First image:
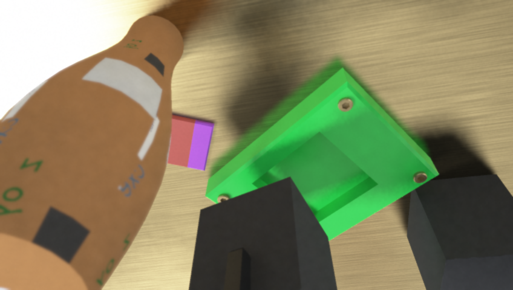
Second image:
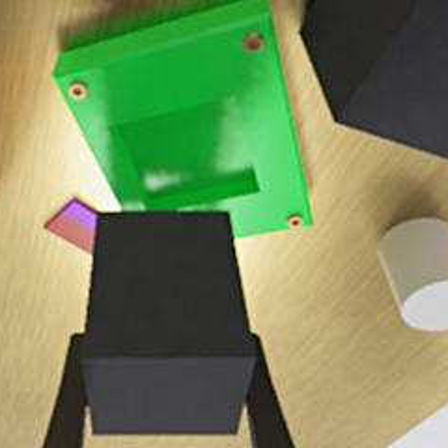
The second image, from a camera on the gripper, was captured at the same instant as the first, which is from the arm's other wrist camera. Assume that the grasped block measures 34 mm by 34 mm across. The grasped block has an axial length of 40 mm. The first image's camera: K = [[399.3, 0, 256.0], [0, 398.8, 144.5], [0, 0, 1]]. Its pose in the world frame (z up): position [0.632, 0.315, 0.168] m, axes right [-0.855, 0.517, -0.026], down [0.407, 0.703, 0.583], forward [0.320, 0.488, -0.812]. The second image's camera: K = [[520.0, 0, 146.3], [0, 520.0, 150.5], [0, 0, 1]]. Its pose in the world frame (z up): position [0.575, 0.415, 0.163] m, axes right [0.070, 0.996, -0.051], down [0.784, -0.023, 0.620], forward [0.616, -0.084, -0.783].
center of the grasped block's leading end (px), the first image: x=266, y=223
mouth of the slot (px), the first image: x=314, y=183
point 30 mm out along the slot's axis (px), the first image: x=323, y=244
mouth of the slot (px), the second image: x=187, y=161
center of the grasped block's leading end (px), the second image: x=162, y=254
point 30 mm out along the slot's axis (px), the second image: x=188, y=242
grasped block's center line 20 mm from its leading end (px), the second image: x=164, y=317
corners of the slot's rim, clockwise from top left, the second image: x=107, y=127, x=234, y=95, x=261, y=192, x=148, y=215
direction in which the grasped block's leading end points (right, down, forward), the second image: [0.00, -0.62, 0.79]
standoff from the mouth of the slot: 18.7 mm
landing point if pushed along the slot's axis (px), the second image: x=163, y=206
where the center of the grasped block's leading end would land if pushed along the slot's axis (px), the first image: x=266, y=188
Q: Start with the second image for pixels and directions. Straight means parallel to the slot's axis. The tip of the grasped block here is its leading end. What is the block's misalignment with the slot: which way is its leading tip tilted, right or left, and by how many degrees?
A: Left, 3 degrees
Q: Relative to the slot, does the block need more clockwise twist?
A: No.
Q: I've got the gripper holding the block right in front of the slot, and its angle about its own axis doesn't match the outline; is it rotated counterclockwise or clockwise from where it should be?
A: It's rotated 19° clockwise from where it should be.
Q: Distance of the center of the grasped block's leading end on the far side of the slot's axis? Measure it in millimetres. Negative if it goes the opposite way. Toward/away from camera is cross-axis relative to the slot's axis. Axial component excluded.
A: +17.7
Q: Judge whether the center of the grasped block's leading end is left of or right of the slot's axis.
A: left
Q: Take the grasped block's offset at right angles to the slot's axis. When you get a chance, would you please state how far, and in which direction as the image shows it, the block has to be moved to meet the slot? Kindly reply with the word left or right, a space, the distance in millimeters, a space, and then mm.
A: right 6.6 mm
